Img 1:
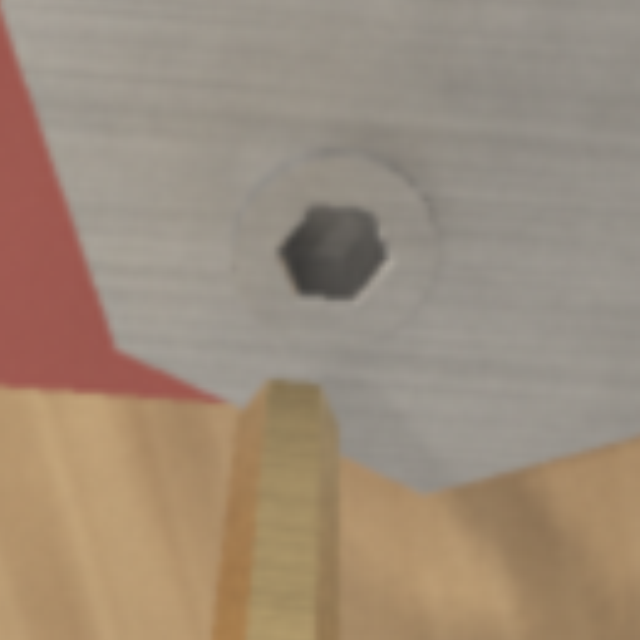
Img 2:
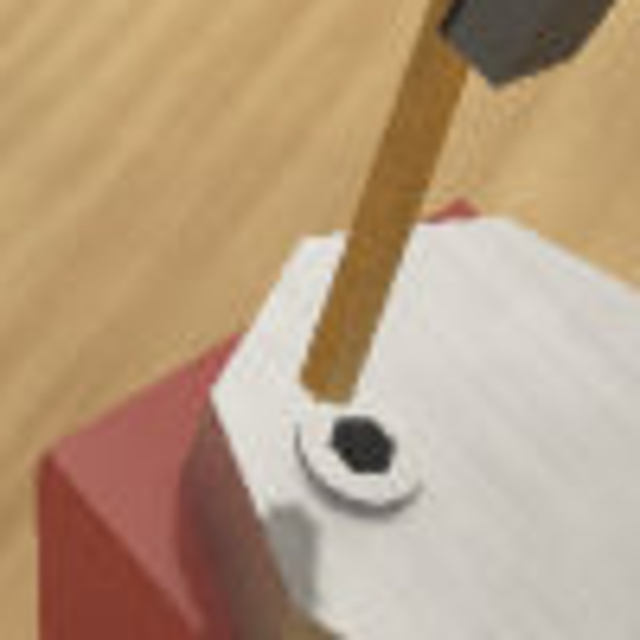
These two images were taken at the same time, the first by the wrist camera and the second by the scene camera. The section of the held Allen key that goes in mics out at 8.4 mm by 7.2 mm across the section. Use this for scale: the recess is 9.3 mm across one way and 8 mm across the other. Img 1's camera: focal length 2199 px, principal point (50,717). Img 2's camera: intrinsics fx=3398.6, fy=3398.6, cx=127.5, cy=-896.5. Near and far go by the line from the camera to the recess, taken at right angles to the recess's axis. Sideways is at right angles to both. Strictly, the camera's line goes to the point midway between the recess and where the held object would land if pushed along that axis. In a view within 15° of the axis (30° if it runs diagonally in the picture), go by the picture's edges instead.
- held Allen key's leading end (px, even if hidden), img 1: (288,421)
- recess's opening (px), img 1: (334,256)
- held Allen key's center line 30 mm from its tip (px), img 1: (279,577)
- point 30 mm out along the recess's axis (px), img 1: (369,419)
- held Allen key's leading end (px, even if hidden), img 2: (325,385)
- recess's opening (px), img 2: (363,443)
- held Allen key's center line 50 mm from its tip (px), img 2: (436,73)
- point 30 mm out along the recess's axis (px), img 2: (430,290)
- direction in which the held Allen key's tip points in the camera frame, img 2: [-0.24, 0.89, 0.38]
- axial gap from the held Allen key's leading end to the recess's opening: 13.4 mm
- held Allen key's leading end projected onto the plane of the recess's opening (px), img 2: (297,453)
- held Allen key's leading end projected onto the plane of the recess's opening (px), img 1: (277,350)
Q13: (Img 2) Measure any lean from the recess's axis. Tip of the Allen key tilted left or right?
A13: Right
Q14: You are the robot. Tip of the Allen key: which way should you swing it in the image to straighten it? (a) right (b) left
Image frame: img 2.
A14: b
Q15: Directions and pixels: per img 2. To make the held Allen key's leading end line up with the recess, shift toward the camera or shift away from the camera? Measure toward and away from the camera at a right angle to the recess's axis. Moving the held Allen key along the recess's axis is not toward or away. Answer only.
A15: away
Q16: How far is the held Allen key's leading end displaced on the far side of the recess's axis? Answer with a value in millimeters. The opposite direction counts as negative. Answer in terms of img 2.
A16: -6.3
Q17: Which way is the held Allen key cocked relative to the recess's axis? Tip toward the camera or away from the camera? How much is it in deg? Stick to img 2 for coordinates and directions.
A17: toward, 7°
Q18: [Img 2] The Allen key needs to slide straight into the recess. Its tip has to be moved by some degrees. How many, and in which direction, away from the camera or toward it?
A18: 7 degrees, away from the camera.
